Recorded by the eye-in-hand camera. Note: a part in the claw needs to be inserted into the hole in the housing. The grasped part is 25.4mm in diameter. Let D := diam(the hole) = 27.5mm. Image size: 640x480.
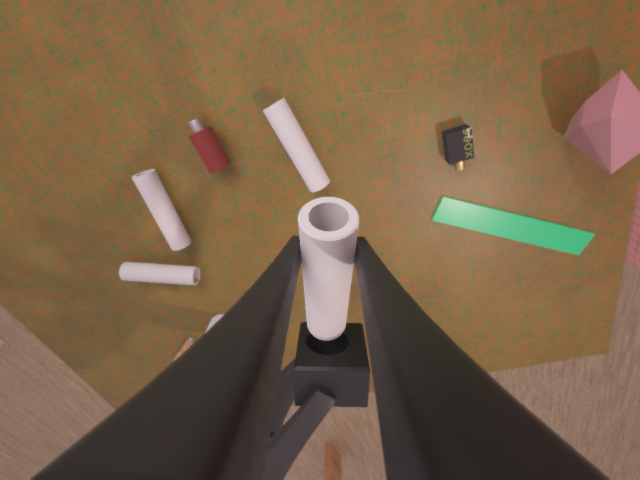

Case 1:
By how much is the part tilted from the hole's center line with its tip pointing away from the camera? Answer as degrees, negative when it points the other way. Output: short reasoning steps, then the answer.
If it were straight, the part would be seen about 55° from end-on
It's seen about 26° from end-on
Its tail end leans 55 - 26 = 29° towards the camera, so its tip points away from the camera
Final answer: +29

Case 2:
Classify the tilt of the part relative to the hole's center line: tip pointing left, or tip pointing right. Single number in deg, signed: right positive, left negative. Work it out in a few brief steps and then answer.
Tip at (326, 321)
50 mm back along its center line: (327, 279)
If it were straight, that would be at (327, 250)
The difference has a component of 0.4 px right
At about 1.78 px/mm, that's 0.4 / 1.78 = 0.2 mm
Its tail end leans asin(0.2 / 50) = 0° that way
Final answer: 0

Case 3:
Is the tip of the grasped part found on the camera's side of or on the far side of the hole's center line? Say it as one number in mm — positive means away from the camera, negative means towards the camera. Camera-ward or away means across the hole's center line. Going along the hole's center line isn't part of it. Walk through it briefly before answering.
Tip at (326, 321), hole at (327, 339)
Gap along the axis ≈ 12.2 mm
Pushed straight in, it lands at (326, 337)
Its miss has a component of 1.8 px away from the camera
Scale that way ≈ 0.97 px/mm
Offset = 1.8 / 0.97 = 1.9 mm
Final answer: +1.9
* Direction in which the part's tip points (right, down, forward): [0.00, 0.64, 0.77]
